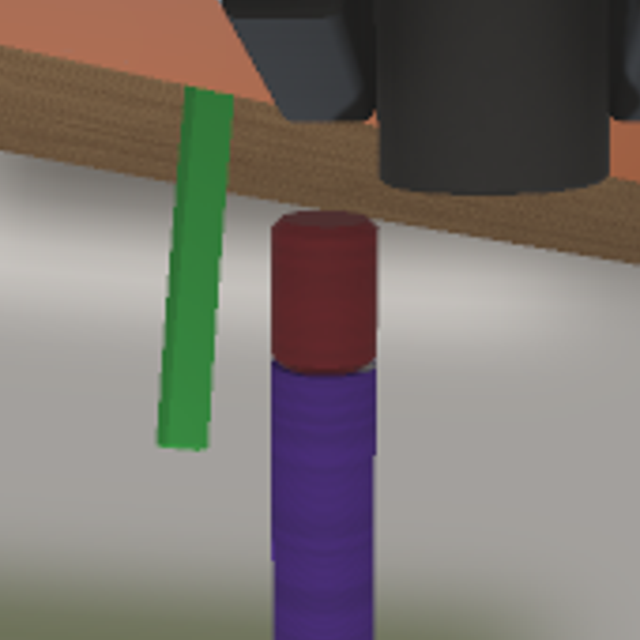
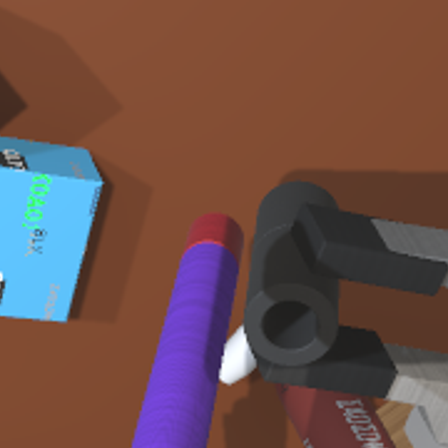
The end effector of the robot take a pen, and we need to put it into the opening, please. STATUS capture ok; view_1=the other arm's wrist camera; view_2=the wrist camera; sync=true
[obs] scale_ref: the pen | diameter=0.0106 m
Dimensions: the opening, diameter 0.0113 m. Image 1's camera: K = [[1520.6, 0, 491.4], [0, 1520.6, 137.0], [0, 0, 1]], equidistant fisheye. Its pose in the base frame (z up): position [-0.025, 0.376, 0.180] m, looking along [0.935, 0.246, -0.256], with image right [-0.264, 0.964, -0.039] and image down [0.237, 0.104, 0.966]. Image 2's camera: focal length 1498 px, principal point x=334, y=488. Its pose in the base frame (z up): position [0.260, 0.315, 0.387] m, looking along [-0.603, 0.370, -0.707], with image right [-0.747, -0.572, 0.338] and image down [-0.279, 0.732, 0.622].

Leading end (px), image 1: x=325, y=218
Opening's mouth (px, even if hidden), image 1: x=493, y=179
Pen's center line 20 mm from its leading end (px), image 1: x=323, y=413
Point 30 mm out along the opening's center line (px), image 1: x=498, y=519
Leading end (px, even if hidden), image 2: x=216, y=236
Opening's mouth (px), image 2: x=290, y=326
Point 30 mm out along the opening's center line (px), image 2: x=283, y=408
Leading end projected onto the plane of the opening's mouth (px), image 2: x=219, y=221
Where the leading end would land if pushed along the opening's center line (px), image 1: x=323, y=151
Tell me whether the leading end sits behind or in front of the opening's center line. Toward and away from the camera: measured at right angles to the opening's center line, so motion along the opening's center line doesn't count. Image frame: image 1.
Behind
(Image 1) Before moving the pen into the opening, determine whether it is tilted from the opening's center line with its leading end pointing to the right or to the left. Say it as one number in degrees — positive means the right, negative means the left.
3
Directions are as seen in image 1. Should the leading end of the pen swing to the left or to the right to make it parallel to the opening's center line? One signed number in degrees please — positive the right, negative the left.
-3
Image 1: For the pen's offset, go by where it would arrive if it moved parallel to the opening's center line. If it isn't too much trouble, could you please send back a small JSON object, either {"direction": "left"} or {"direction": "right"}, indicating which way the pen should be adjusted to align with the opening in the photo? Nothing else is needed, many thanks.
{"direction": "right"}
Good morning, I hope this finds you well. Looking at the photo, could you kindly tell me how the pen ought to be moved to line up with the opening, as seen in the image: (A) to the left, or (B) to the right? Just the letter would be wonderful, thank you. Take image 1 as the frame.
B
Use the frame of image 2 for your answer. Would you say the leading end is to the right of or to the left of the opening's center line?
Left
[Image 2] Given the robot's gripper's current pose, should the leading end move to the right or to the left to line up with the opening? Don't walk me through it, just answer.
Right
